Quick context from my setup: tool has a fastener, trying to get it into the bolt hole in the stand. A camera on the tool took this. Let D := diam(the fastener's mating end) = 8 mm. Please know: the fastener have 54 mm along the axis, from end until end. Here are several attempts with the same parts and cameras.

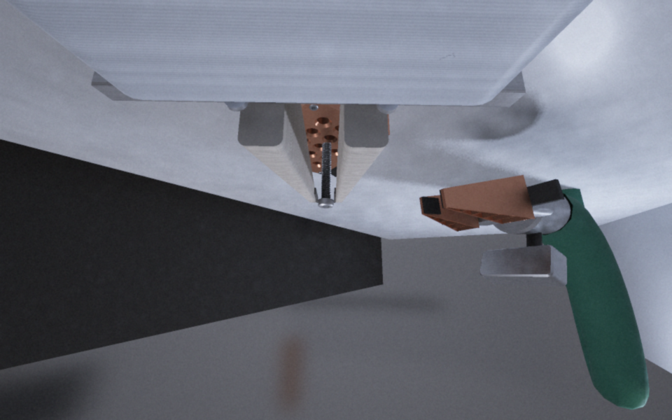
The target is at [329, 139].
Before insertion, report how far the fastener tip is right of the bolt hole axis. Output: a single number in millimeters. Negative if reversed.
-2.3
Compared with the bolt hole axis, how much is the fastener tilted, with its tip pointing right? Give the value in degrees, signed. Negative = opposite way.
0
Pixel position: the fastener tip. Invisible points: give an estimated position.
[326, 144]
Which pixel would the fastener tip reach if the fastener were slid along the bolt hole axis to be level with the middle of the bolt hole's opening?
[326, 140]

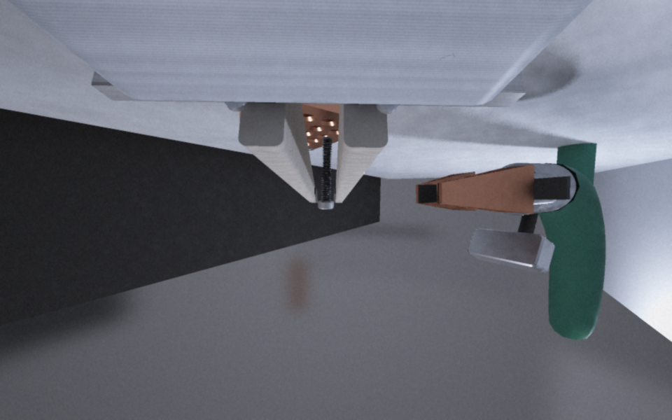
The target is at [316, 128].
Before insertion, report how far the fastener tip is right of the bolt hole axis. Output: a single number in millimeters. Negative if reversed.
+8.3
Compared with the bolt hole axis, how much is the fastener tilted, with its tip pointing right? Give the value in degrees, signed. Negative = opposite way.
+1
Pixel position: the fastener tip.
[327, 137]
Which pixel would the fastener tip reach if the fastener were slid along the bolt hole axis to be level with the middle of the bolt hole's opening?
[327, 131]

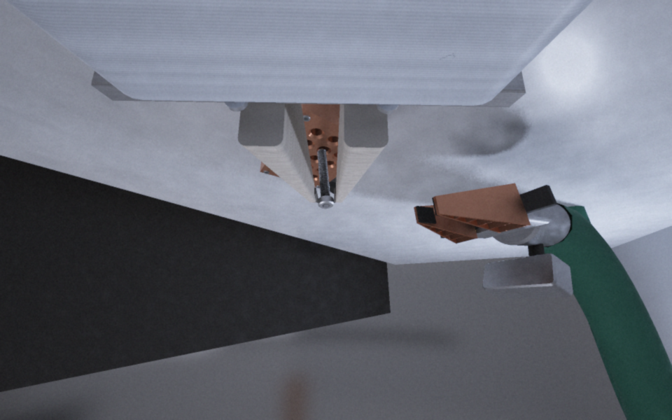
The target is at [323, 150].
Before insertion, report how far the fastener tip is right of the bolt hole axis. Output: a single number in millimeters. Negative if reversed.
-1.7
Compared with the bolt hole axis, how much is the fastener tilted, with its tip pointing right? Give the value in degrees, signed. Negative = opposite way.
-5
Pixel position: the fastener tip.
[321, 151]
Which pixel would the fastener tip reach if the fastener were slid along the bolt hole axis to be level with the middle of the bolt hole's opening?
[321, 150]

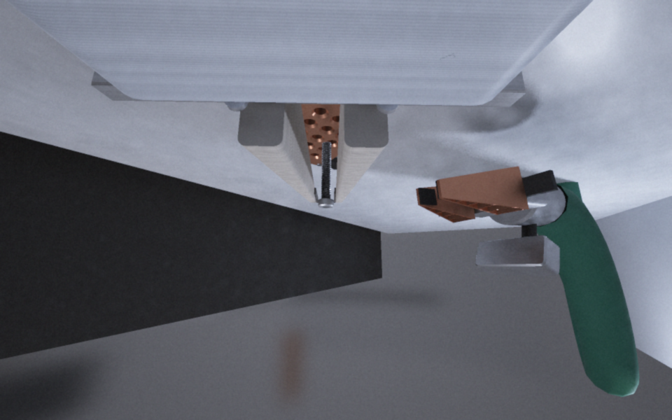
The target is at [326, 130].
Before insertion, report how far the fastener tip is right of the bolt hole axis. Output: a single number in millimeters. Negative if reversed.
0.0
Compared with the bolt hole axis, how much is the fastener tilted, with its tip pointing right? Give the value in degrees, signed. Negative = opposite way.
0
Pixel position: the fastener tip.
[326, 143]
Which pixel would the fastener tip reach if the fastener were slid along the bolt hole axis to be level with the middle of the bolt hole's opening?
[326, 130]

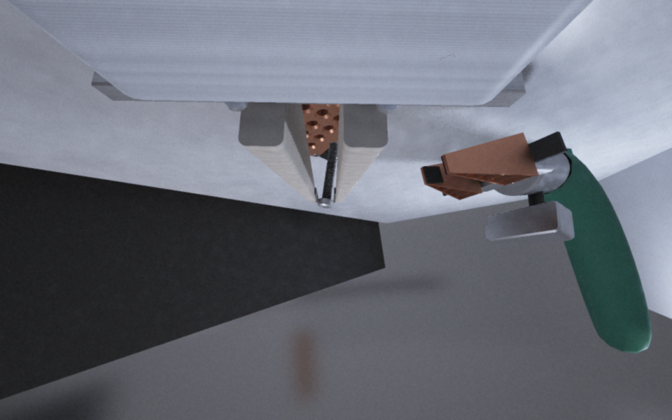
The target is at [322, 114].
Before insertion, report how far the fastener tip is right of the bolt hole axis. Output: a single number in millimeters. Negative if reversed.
+6.4
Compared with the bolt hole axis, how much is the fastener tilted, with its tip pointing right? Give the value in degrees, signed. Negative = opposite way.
+14
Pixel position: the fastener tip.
[334, 144]
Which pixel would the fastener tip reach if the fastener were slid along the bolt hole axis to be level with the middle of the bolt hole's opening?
[331, 122]

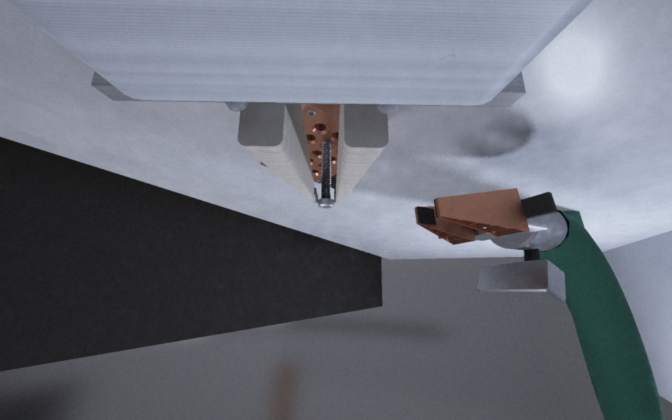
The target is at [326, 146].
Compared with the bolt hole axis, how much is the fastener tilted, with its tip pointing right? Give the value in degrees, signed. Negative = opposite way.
-2
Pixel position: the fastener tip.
[326, 143]
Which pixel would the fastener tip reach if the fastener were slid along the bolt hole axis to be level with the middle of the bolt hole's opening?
[326, 141]

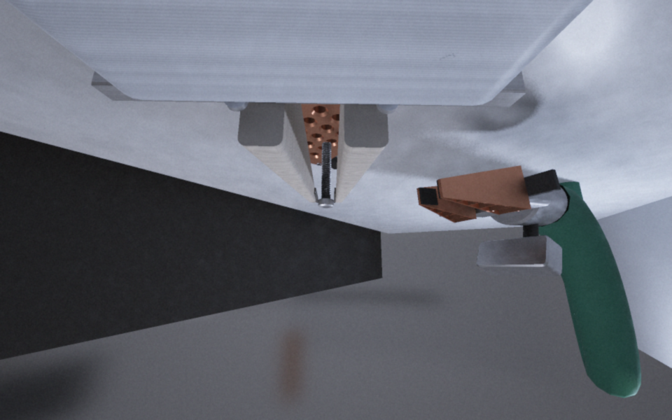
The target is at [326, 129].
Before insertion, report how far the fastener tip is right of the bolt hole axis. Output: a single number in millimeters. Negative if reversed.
+0.2
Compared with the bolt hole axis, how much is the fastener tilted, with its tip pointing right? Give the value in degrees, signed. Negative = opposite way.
0
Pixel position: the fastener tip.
[326, 143]
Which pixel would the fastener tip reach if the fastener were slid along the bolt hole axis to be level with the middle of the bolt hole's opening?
[326, 130]

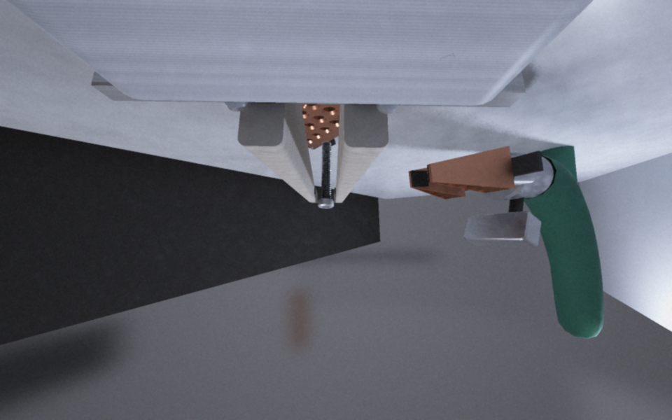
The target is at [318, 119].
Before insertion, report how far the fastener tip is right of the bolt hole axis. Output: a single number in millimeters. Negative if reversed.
+5.8
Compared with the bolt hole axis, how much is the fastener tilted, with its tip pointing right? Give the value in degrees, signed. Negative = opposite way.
+3
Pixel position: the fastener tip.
[326, 143]
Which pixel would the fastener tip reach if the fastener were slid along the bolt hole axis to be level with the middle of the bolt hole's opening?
[325, 118]
